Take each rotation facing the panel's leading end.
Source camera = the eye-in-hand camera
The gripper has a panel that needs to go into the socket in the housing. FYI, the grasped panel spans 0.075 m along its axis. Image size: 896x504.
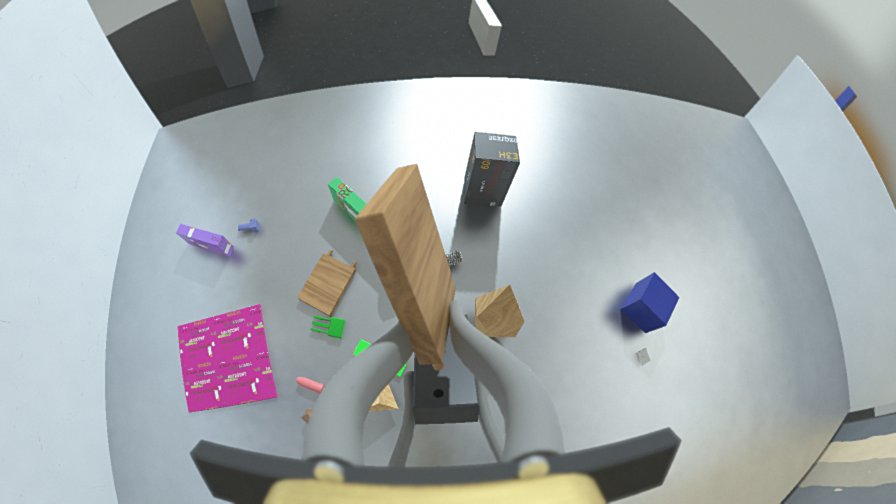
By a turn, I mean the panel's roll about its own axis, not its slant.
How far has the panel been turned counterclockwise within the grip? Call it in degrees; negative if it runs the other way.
10
